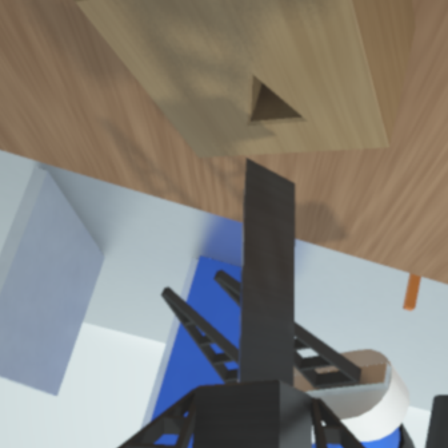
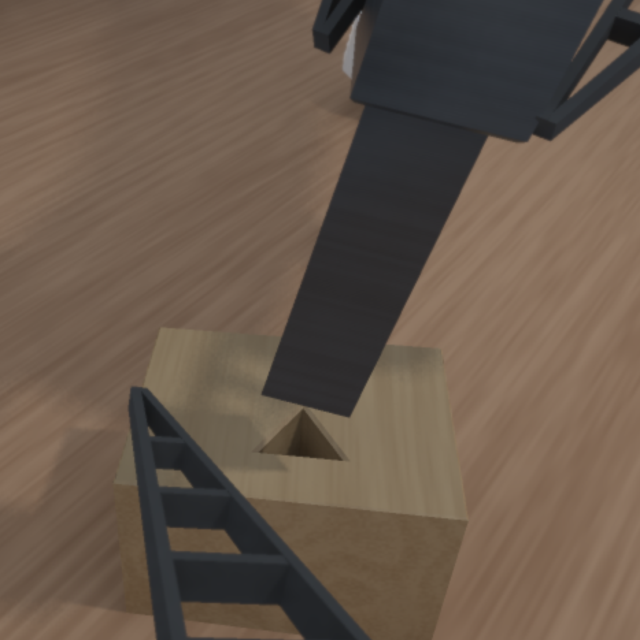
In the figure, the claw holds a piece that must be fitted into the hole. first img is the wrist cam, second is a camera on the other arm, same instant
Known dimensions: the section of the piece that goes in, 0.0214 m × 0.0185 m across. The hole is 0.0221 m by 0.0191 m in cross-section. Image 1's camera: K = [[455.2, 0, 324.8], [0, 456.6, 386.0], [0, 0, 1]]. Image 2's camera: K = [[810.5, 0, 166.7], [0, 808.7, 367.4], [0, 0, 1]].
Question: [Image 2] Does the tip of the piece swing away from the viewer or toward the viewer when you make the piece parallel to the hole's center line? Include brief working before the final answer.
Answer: If it were straight, the piece would be seen about 50° from end-on
It's seen about 46° from end-on
Its tail end leans 50 - 46 = 4° toward the viewer, so its tip points away from the viewer
Final answer: toward
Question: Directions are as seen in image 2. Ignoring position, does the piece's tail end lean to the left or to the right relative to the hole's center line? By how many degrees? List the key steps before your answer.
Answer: Tip at (307,388)
50 mm back along its center line: (378,217)
If it were straight, that would be at (326,198)
The difference has a component of 52.9 px to the right
At about 5.15 px/mm, that's 52.9 / 5.15 = 10.3 mm
Its tail end leans asin(10.3 / 50) = 12° that way, so its tip points to the left
Final answer: right, 12 degrees
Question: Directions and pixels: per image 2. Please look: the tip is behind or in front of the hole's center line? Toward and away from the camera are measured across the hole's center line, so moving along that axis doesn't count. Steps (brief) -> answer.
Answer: Image 2: tip at (307,388), hole at (301,437)
Image 1: tip at (261,178), hole at (268,107)
Let g be the gap along the axis, d the offset away from image 2's camera, and s the offset to the right in image 2
s ≈ 0.2 mm
In image 2 it looks 11.9 mm out along the axis: 0.73 g + 0.69 d = 11.9
In image 1 it looks 21.9 mm out along the axis: 0.77 g - 0.52 d - 0.38 s = 21.9
Solving: g = 23.4 mm, d = -7.6 mm
Final answer: in front
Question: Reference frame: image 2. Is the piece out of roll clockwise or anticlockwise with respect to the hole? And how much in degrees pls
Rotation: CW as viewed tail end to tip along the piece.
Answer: clockwise, 2 degrees
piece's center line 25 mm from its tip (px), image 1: (260,242)
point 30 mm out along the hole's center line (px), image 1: (247,180)
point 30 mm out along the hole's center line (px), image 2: (310,347)
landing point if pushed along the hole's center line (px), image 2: (300,457)
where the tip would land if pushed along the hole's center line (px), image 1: (277,124)
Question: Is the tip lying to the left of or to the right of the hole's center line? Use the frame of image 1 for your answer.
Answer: right
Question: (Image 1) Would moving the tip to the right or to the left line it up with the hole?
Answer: left
